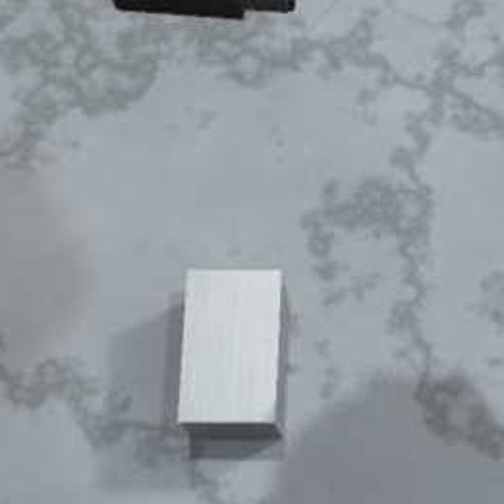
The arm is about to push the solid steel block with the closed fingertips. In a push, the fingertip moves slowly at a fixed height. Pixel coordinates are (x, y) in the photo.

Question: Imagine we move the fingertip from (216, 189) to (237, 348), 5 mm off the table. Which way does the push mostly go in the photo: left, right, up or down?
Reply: down

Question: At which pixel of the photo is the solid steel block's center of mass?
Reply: (235, 355)

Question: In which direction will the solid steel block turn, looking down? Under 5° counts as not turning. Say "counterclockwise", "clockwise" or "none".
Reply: none
